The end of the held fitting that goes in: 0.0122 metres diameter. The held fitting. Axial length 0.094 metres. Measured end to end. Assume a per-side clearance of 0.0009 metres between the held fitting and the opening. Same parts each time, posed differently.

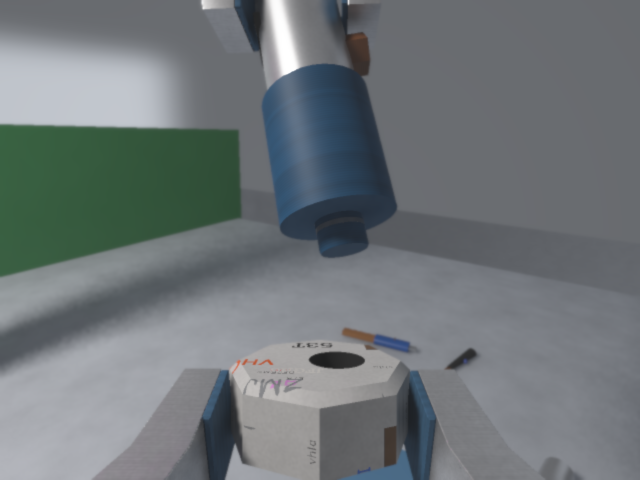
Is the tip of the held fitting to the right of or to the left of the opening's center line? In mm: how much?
1.9 mm right
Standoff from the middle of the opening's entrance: 26.7 mm

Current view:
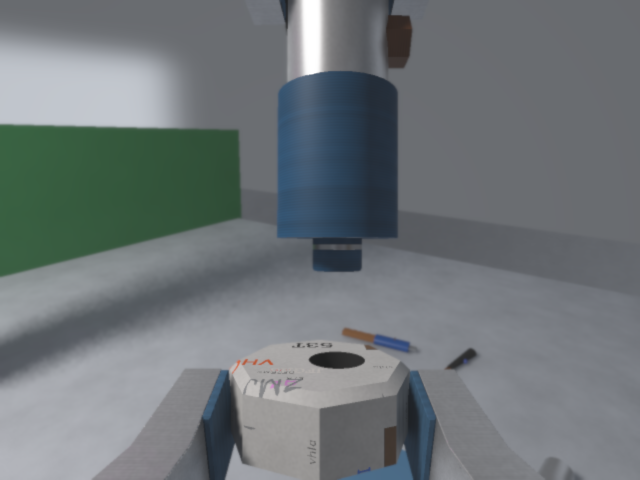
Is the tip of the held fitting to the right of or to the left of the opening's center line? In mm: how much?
0.0 mm
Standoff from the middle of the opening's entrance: 21.9 mm

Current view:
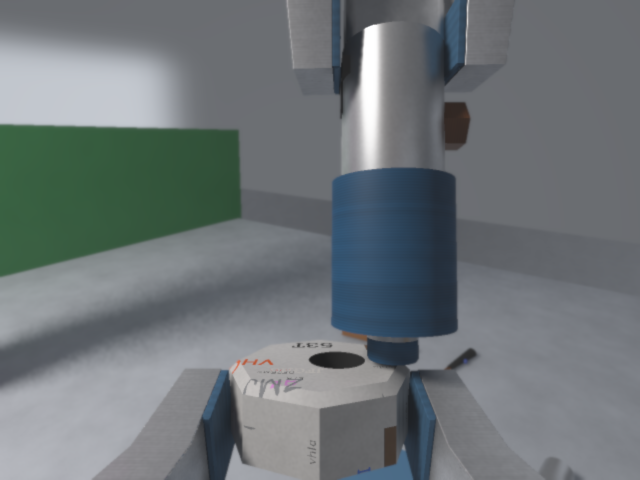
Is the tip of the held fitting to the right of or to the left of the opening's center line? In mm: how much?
13.4 mm right
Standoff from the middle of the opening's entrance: 1.0 mm

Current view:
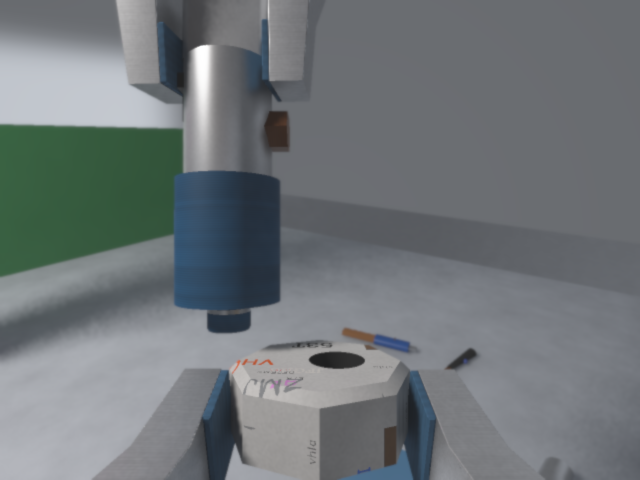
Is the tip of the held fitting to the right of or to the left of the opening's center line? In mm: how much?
28.3 mm left
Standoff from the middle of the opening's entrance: 4.0 mm

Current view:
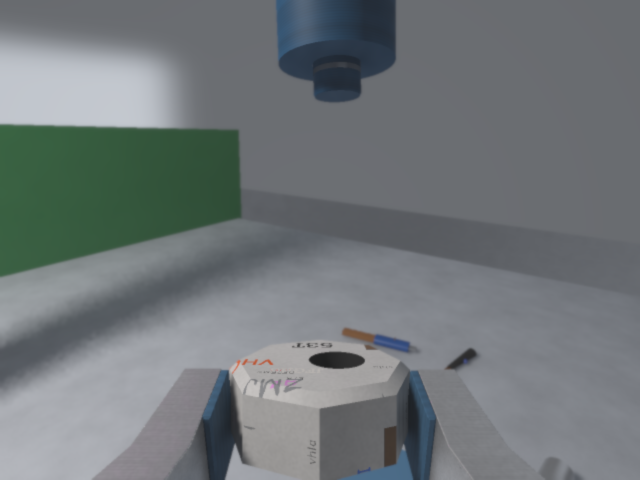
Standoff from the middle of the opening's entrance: 66.0 mm

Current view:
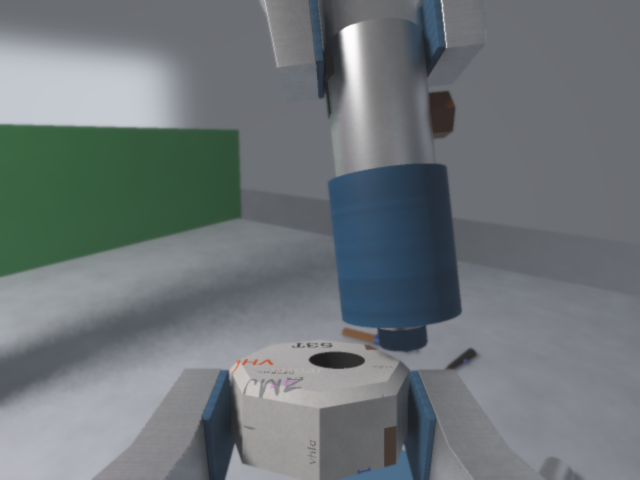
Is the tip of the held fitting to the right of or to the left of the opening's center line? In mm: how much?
16.4 mm right
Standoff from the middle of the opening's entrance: 3.1 mm
